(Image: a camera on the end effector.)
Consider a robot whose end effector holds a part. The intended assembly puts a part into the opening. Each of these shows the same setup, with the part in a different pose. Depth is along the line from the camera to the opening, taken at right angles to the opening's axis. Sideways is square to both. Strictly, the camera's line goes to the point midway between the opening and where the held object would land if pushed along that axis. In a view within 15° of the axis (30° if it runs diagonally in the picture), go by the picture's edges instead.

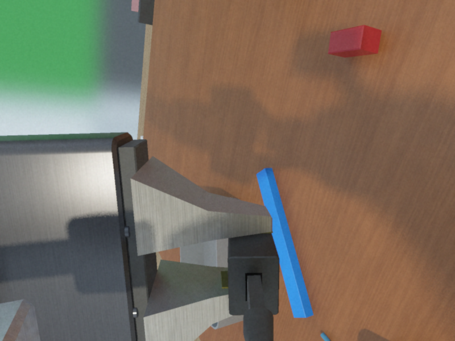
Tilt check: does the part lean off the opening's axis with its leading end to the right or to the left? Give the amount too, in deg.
0°

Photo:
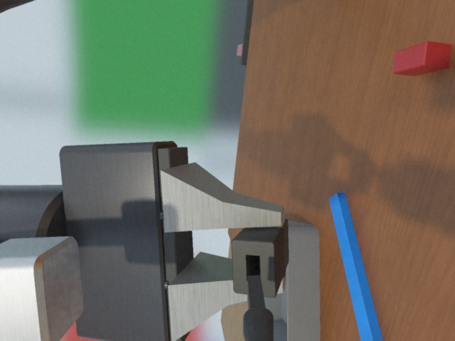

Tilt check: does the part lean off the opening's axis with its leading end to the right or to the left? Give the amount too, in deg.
19° left

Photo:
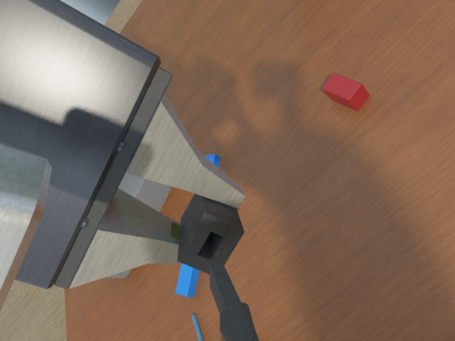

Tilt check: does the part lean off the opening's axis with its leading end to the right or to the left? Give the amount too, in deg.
11° left

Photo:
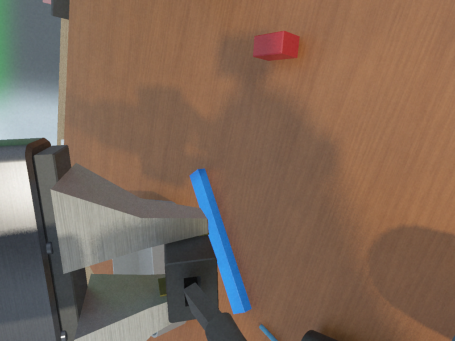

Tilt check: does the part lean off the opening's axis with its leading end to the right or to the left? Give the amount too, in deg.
19° left

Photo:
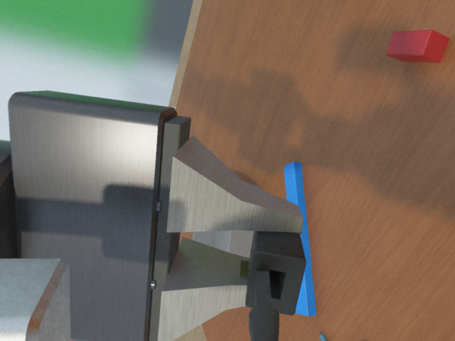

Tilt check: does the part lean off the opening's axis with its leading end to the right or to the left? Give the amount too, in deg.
3° left
